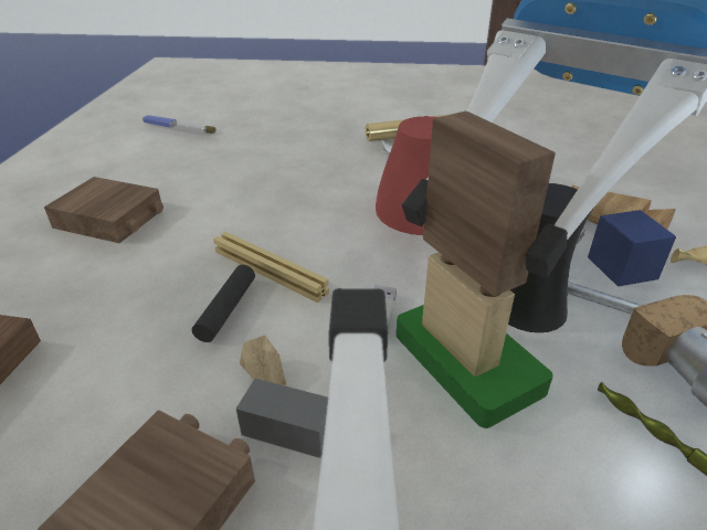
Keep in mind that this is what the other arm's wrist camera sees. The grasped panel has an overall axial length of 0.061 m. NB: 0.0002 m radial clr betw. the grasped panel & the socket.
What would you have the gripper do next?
It's lined up and straight, so slide it straight in.
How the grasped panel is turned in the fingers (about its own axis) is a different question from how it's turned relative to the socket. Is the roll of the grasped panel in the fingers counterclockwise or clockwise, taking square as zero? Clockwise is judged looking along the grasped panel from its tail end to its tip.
clockwise
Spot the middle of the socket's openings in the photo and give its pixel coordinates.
x=469, y=273
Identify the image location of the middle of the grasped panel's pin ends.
x=469, y=273
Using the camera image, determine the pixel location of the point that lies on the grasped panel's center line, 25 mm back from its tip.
x=477, y=221
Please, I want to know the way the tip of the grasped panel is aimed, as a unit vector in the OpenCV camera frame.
[0.01, 0.81, 0.59]
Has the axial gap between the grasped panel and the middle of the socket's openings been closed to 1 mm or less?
yes
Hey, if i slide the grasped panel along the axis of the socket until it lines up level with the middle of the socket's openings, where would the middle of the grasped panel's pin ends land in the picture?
x=469, y=273
